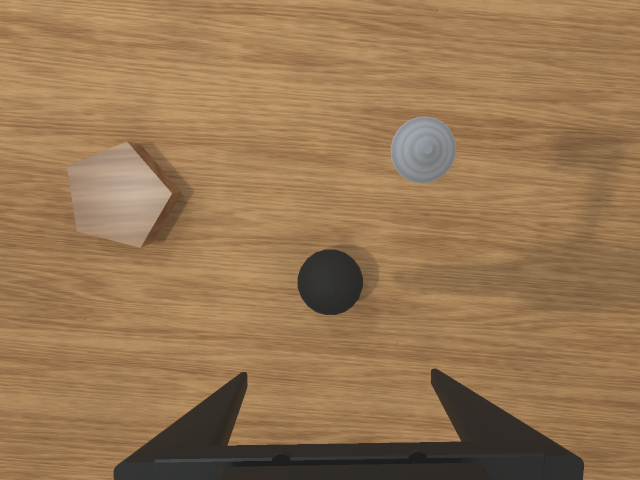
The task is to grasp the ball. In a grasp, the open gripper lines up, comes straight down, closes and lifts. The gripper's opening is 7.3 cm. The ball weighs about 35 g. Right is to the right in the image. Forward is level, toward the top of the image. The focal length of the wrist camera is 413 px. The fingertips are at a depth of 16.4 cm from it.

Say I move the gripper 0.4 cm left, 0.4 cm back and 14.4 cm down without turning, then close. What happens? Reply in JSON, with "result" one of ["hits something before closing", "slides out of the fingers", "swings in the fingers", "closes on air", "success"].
{"result": "success"}
